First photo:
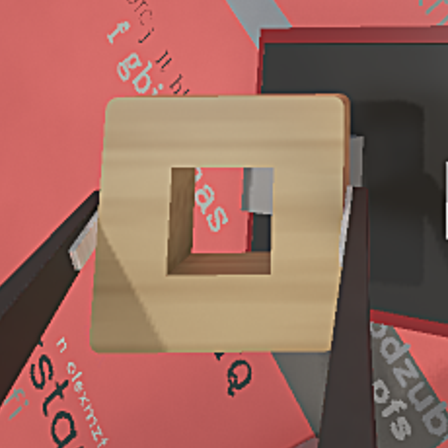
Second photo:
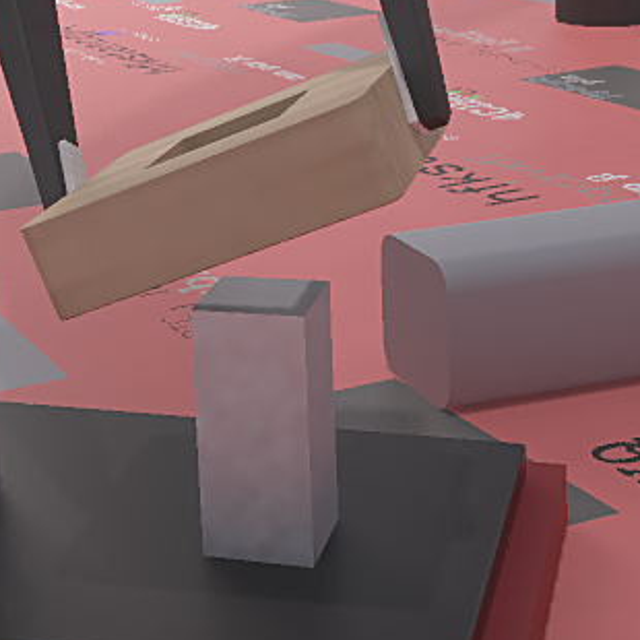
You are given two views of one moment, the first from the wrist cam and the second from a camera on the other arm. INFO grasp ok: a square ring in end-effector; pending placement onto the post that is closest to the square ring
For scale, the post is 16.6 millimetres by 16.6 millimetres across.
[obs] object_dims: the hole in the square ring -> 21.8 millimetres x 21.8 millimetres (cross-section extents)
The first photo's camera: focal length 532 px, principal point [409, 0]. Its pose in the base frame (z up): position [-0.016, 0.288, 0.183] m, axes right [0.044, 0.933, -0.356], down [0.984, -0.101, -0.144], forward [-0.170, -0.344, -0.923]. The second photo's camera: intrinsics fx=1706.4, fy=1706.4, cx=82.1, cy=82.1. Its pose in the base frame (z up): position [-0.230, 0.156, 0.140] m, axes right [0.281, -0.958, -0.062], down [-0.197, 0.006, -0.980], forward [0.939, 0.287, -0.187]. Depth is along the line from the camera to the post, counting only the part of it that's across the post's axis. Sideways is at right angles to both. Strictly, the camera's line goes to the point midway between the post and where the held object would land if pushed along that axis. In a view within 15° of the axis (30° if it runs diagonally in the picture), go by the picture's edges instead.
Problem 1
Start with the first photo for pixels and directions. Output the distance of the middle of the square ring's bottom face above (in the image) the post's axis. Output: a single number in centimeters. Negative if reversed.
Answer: -0.34
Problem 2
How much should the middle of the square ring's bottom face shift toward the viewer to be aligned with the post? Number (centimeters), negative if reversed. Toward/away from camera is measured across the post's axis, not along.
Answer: 0.14
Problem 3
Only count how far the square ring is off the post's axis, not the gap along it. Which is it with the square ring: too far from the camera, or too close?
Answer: Too far from the camera, 1.4 mm.
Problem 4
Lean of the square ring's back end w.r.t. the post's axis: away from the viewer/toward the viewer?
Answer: Toward
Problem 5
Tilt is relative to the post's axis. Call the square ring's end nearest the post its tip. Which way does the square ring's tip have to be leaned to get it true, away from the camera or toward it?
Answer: Toward
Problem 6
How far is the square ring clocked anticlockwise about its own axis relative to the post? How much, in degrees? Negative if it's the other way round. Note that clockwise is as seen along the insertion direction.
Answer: 1
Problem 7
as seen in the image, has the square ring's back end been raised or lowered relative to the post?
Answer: it's been lowered.
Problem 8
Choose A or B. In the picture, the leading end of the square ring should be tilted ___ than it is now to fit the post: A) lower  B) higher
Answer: A
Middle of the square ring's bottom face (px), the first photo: [240, 204]
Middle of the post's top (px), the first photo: [269, 180]
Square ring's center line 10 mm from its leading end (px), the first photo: [226, 215]
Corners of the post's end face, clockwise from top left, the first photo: [245, 145], [298, 150], [295, 218], [240, 210]
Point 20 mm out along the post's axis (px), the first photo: [215, 195]
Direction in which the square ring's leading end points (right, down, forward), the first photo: [-0.01, 0.14, 0.99]
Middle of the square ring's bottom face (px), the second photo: [265, 216]
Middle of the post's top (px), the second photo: [261, 295]
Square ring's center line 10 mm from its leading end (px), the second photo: [238, 153]
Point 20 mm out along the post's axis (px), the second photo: [255, 161]
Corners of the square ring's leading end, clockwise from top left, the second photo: [54, 324], [161, 228], [454, 119], [402, 200]
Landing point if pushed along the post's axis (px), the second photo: [268, 287]
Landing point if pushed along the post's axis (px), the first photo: [267, 195]
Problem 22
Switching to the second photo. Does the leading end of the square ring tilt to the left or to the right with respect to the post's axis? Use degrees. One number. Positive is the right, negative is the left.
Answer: 21
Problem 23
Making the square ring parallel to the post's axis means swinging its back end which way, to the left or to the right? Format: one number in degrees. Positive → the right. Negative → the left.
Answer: 21
